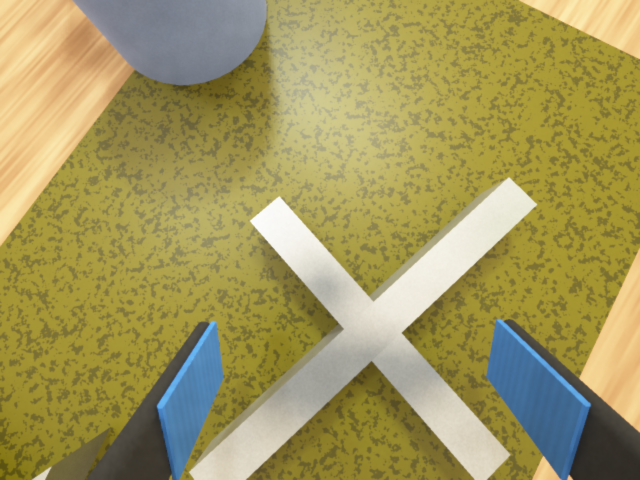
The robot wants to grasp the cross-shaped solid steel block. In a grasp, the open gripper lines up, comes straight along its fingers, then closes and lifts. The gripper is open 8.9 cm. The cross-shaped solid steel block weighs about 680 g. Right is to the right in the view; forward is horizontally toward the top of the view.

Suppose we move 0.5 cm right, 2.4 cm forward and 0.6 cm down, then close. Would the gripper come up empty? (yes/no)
yes

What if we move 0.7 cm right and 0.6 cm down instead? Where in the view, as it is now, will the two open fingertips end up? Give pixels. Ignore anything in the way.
(245, 346) and (501, 345)
